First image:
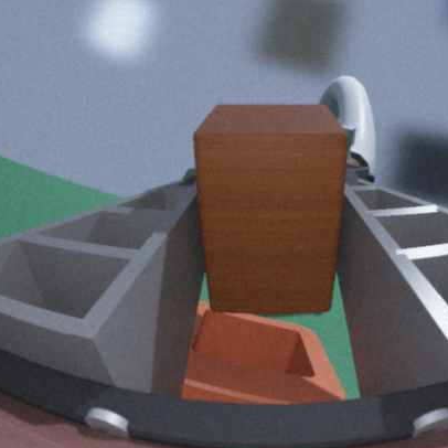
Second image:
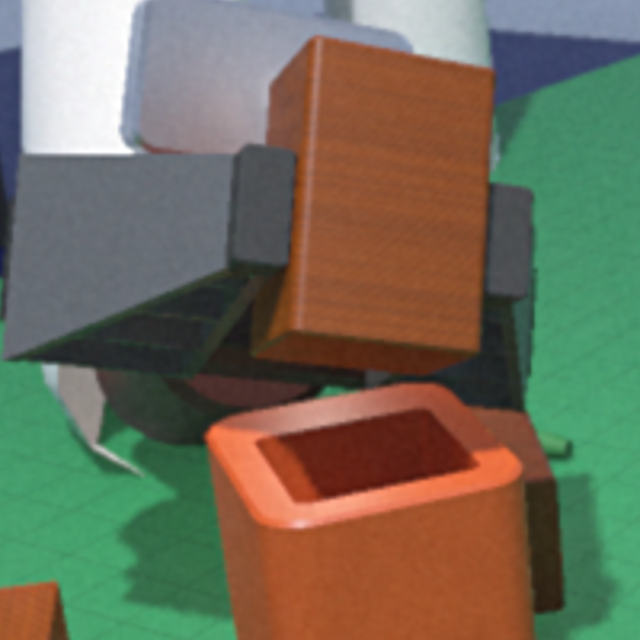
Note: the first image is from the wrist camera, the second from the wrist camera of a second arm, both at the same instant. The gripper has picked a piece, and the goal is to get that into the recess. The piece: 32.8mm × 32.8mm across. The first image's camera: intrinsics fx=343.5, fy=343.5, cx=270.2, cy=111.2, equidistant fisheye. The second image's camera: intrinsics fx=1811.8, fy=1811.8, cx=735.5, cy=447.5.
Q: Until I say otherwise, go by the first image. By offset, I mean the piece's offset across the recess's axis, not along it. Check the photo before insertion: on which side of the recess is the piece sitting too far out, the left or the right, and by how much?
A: The left, 0.9 mm
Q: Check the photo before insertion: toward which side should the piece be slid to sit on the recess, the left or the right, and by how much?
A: The right, 0.9 mm
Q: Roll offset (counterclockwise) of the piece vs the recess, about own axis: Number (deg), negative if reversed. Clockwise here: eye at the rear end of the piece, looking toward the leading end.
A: 0
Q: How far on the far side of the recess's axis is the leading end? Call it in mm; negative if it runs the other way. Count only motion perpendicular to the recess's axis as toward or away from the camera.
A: 4.8
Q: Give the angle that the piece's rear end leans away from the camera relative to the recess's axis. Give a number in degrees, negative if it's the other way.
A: -27
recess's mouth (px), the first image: [253, 341]
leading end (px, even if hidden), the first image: [270, 277]
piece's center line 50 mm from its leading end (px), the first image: [270, 117]
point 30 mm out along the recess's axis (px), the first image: [281, 251]
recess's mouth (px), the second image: [365, 453]
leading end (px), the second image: [362, 356]
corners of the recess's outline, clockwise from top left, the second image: [251, 439], [426, 406], [484, 467], [296, 506]
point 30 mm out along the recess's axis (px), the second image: [347, 295]
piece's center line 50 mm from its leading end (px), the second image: [380, 77]
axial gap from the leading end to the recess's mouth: 20.3 mm
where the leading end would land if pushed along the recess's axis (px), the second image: [374, 462]
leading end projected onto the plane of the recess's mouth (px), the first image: [252, 334]
